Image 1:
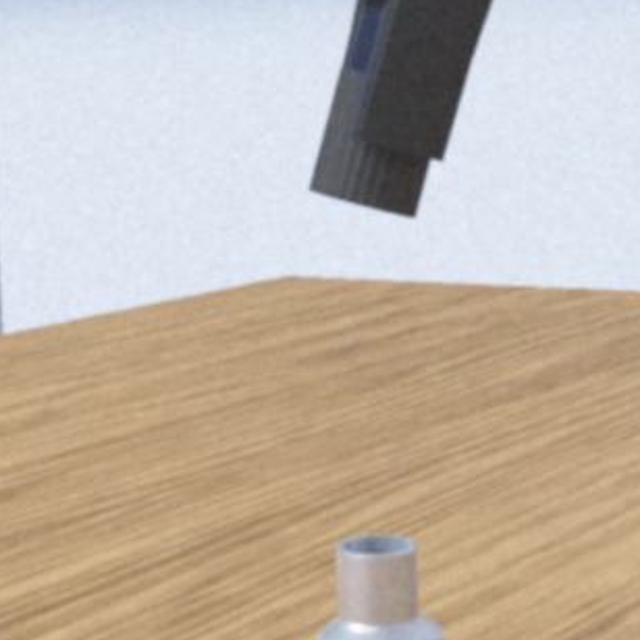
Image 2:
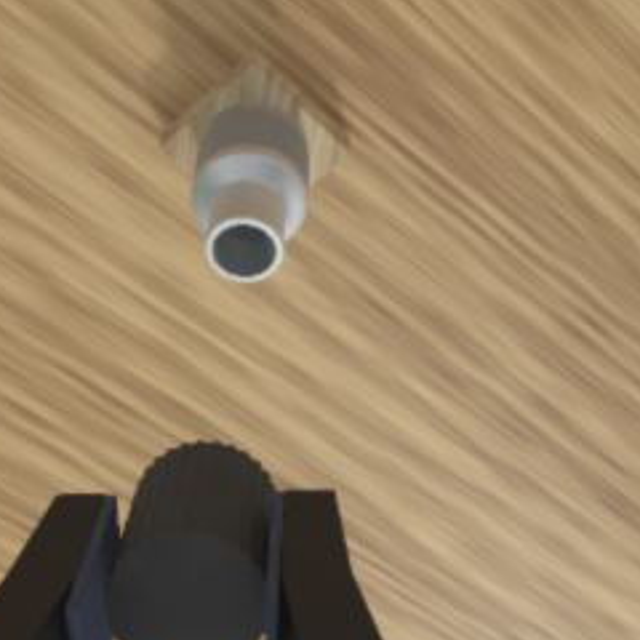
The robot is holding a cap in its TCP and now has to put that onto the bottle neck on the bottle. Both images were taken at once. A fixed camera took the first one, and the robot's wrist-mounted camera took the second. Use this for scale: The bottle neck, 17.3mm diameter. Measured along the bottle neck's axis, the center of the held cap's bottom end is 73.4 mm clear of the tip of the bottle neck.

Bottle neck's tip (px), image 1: (376, 545)
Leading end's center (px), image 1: (361, 204)
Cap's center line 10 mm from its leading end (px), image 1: (373, 159)
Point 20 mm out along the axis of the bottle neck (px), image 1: (372, 453)
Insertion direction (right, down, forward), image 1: [0.04, 1.00, 0.05]
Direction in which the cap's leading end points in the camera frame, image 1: [-0.25, 0.97, 0.02]
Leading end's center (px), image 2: (206, 505)
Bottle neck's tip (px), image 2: (244, 251)
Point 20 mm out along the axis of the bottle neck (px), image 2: (238, 307)
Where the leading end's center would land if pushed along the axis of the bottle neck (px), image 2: (236, 250)
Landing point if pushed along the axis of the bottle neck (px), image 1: (376, 542)
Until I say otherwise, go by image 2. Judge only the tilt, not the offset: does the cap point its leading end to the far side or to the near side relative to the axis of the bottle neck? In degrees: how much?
17° to the far side
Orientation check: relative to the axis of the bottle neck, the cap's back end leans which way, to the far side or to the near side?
Near side
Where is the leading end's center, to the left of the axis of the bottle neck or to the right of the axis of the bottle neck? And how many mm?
2 mm left
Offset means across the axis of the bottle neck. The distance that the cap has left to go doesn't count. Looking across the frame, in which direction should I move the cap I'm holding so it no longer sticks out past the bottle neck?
To the right.
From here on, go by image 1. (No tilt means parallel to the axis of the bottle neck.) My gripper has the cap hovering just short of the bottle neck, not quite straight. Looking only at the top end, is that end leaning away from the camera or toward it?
Away from the camera.
